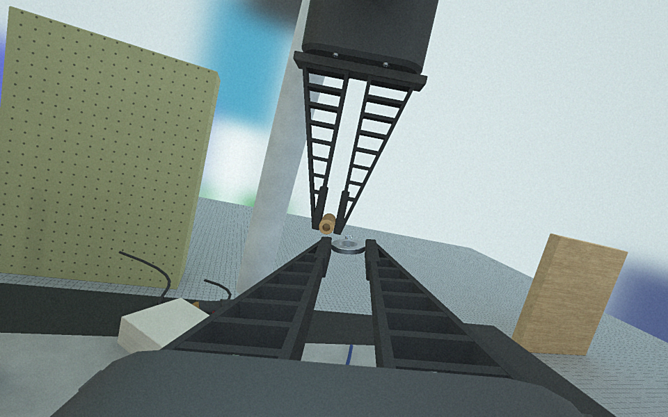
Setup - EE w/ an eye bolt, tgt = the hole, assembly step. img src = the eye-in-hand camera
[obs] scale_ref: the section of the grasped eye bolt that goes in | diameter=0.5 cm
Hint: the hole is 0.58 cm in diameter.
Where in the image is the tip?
(348, 237)
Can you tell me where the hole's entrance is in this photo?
(326, 227)
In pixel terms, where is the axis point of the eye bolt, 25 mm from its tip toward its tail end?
(347, 250)
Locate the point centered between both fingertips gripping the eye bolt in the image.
(348, 246)
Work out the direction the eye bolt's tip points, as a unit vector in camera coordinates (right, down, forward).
[0.07, -0.19, 0.98]
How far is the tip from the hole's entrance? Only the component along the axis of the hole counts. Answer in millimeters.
Can't tell exactly from this far: probably 14 to 37 mm. A closer look would settle it.
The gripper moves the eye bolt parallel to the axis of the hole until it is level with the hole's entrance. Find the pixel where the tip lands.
(349, 227)
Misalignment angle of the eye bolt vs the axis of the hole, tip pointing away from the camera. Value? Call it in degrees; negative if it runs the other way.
0.7
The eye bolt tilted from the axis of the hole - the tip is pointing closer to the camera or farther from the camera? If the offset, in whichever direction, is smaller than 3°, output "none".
none
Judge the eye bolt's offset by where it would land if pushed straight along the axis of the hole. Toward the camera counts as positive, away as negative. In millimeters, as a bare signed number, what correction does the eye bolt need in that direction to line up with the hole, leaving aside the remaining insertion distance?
-4
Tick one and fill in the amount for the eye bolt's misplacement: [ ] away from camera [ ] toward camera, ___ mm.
Toward camera, 4 mm
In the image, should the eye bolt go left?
Yes
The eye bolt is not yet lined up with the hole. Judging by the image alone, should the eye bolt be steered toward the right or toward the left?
Toward the left
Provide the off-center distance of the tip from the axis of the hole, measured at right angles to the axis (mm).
17 mm
